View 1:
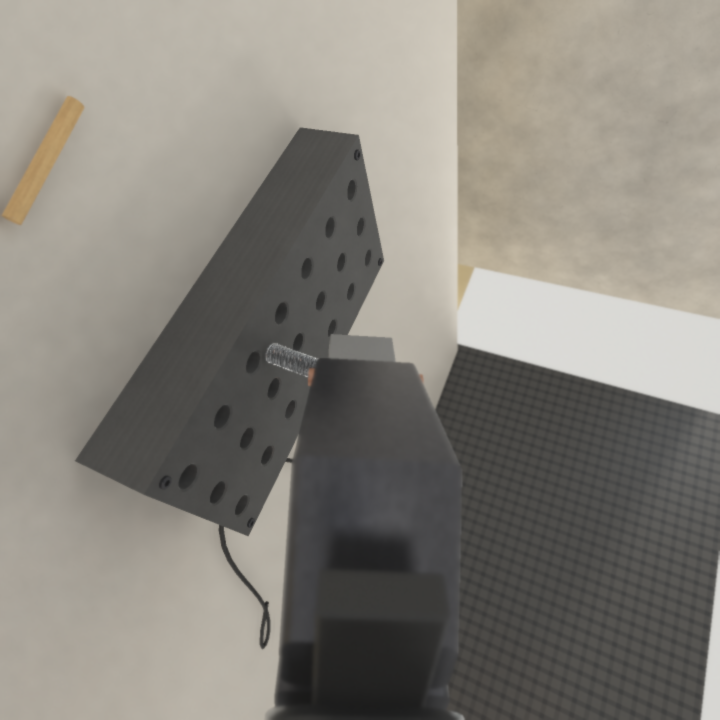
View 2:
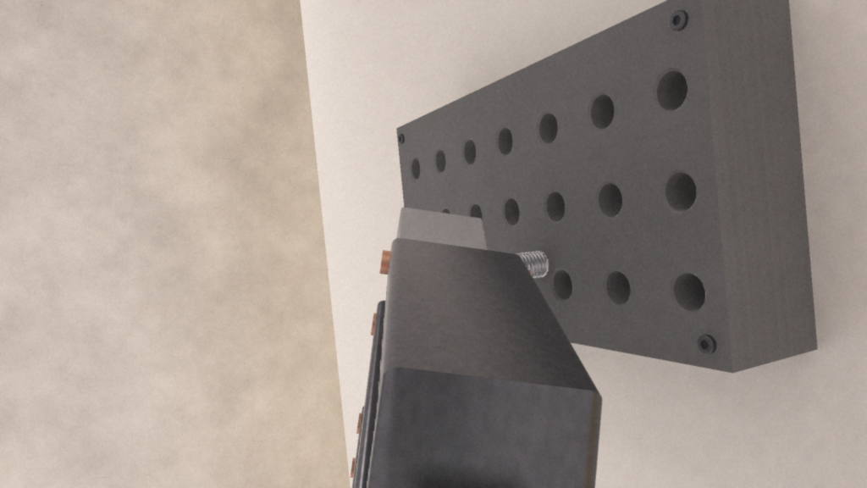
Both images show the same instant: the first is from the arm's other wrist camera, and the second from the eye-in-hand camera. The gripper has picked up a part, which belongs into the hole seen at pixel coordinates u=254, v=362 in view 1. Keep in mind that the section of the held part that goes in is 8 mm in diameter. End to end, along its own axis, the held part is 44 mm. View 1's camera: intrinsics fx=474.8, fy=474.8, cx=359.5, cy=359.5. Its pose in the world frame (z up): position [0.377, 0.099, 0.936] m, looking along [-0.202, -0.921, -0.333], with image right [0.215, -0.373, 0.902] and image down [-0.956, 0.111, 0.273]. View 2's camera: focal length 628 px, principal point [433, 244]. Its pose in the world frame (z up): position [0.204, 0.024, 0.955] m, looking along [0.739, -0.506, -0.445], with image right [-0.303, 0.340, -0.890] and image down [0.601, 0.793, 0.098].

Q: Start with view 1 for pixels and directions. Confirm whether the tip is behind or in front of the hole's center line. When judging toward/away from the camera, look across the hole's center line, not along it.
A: Behind

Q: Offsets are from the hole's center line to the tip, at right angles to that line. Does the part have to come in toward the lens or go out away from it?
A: in

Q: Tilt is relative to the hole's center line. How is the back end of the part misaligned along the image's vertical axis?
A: Tilted down

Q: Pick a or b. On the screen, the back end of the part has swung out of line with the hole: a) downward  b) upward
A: a
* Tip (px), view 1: [271, 352]
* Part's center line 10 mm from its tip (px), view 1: [293, 360]
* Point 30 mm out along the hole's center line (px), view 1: [326, 386]
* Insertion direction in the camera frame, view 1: [-0.90, -0.27, 0.33]
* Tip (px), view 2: [541, 263]
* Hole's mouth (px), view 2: [561, 284]
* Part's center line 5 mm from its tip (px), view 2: [527, 265]
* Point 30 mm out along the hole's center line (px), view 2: [470, 299]
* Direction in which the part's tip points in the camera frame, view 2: [0.87, -0.08, 0.48]
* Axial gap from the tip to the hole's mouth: 0.0003 m
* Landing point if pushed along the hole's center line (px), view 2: [541, 263]
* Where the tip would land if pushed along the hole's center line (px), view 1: [270, 352]
